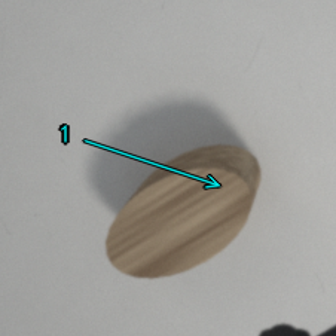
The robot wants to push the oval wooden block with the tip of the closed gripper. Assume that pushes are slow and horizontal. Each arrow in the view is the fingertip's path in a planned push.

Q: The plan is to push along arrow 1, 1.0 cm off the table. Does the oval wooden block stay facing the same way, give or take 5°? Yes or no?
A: No
